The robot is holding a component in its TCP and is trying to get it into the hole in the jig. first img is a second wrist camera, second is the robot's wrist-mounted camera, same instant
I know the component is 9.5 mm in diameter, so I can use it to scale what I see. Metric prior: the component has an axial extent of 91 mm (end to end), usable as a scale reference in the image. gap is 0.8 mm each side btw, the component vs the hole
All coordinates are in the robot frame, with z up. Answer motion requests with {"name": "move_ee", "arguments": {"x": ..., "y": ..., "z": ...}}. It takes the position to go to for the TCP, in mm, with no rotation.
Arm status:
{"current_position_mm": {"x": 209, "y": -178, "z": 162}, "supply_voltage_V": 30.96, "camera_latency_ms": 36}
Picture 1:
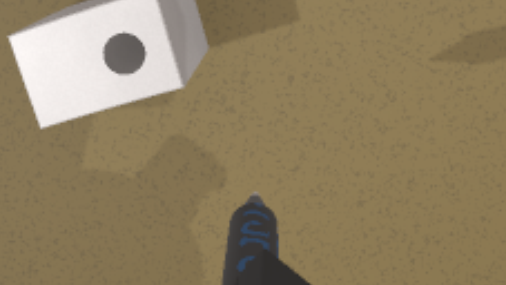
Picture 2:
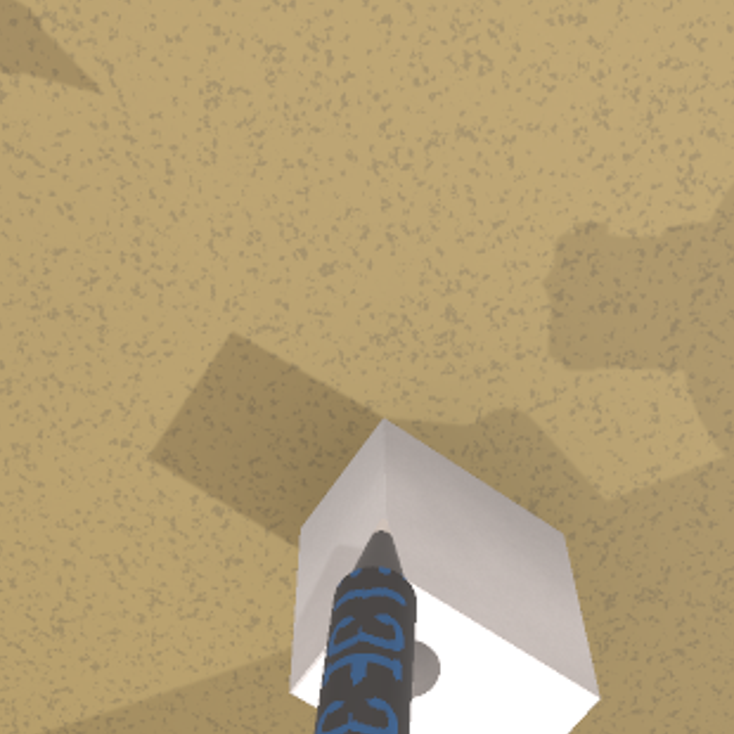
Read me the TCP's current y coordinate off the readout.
-178 mm
